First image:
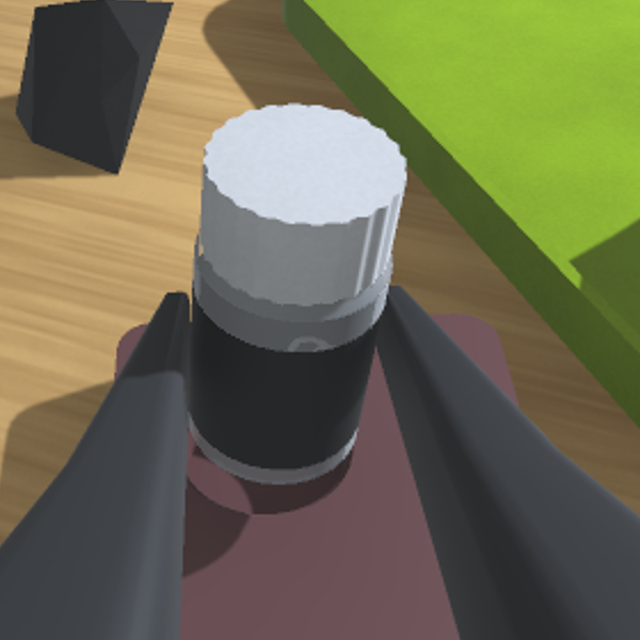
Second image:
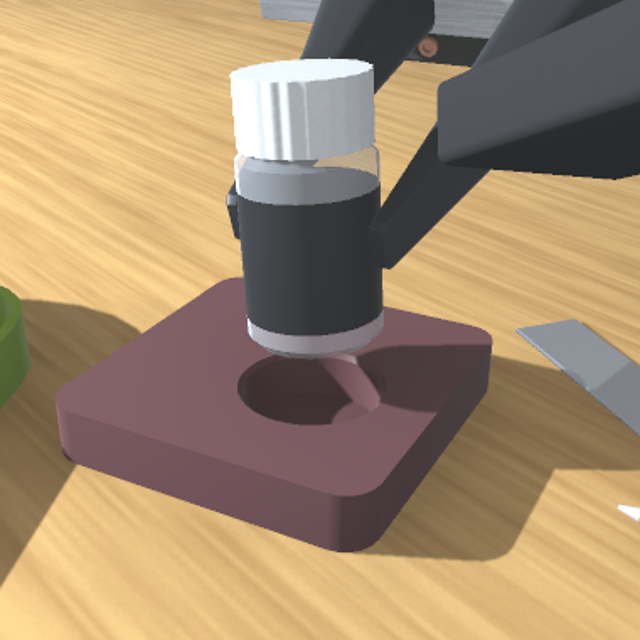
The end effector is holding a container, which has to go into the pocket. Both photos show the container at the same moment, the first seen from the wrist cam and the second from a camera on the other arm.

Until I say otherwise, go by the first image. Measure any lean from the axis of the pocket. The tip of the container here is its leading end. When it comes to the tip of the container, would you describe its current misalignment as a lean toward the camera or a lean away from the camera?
Away

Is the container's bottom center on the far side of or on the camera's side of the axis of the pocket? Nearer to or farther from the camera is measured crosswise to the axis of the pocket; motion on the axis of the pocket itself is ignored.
Camera's side

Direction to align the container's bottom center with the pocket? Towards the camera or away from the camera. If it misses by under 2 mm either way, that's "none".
Away

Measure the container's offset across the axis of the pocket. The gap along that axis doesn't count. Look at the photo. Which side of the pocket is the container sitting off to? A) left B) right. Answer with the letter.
B

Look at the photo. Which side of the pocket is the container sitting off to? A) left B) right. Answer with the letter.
B

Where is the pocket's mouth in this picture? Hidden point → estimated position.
(262, 443)

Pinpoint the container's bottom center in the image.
(270, 424)

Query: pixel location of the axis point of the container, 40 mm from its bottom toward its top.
(298, 209)

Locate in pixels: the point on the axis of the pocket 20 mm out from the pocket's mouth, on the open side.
(262, 350)

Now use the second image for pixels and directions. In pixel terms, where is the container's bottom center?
(316, 335)

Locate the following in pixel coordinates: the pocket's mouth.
(312, 385)

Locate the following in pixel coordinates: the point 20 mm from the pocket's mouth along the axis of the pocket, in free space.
(312, 285)

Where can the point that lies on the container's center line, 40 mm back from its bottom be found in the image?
(304, 114)

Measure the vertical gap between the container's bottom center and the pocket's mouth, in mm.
8.4 mm

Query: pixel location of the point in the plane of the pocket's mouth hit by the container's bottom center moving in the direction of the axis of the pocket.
(316, 375)

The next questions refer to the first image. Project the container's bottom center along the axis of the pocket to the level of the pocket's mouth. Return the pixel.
(270, 461)

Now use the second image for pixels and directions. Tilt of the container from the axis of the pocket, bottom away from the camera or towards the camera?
Towards

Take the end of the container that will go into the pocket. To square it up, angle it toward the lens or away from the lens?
Away from the lens
